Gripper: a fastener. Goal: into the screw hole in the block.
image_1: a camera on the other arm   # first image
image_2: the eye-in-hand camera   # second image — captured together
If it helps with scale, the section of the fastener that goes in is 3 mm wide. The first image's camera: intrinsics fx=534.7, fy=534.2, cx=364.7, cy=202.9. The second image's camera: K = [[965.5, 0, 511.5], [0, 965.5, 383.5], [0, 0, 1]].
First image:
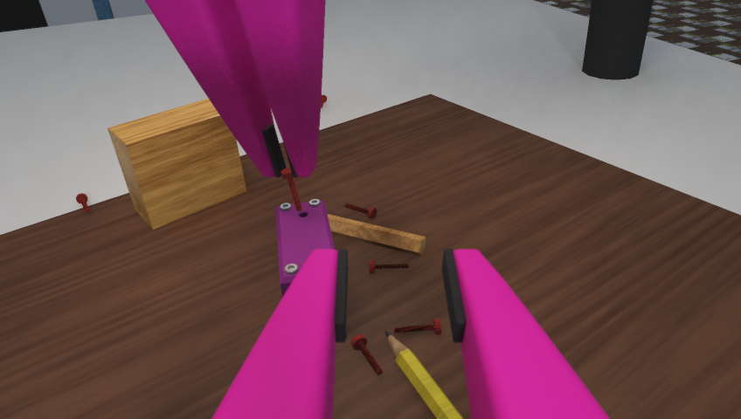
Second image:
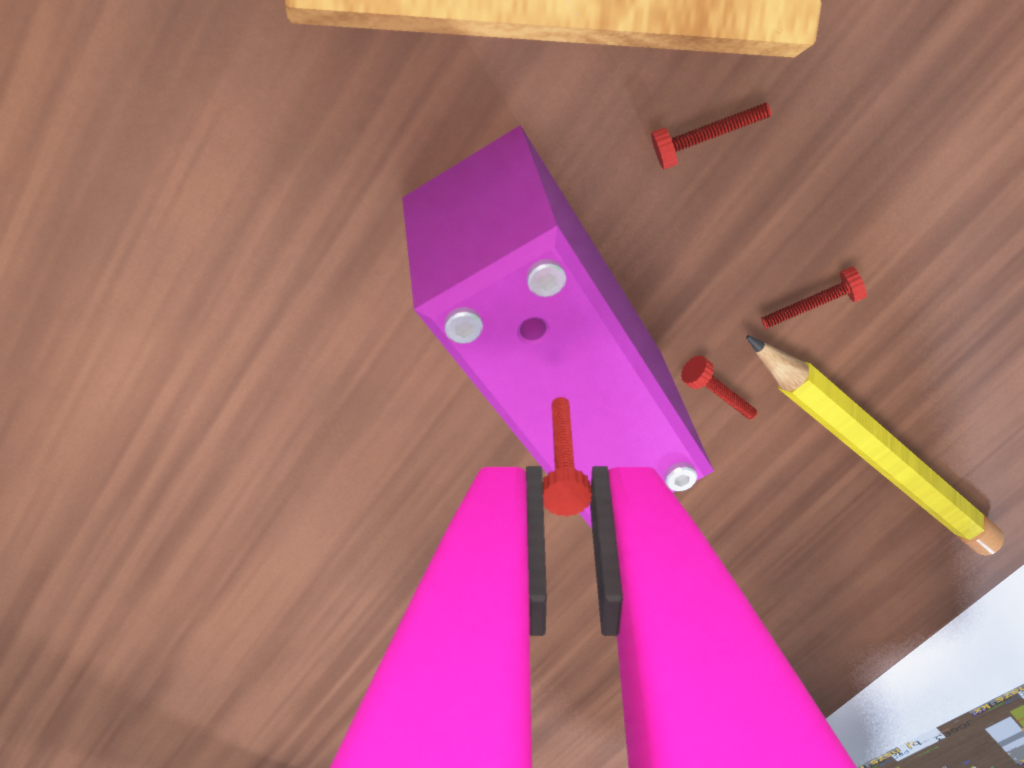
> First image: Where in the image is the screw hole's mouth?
(303, 214)
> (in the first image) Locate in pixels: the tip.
(299, 209)
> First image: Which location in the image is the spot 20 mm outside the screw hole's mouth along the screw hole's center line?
(298, 180)
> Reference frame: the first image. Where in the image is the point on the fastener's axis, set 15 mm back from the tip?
(291, 182)
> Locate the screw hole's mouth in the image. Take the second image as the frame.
(533, 331)
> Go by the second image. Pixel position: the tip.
(560, 403)
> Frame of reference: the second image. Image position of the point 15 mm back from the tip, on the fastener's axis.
(564, 467)
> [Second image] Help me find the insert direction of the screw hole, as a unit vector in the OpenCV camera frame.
[-0.14, -0.60, 0.79]
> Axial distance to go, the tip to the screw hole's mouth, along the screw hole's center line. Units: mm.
8.5 mm
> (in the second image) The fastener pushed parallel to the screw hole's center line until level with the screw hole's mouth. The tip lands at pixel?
(551, 371)
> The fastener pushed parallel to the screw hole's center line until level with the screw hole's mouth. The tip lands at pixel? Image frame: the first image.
(301, 224)
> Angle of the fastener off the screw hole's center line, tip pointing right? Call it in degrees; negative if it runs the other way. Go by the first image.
7
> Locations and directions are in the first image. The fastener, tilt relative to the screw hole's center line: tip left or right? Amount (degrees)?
7° right
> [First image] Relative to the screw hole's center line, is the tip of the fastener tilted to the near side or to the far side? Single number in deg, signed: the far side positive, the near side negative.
-4
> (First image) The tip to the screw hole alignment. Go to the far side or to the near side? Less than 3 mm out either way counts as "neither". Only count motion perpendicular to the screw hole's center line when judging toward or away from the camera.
far side
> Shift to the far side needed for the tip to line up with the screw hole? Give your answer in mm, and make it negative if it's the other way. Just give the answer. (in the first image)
8.9
